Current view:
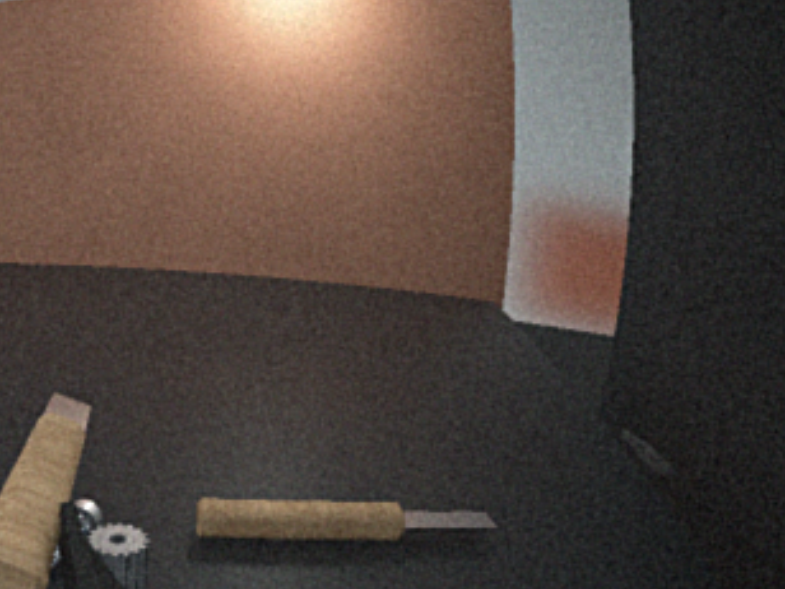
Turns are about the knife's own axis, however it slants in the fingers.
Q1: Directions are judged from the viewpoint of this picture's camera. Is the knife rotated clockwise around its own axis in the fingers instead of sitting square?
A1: Yes
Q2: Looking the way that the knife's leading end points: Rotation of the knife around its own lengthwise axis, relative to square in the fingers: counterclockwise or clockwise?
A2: Clockwise
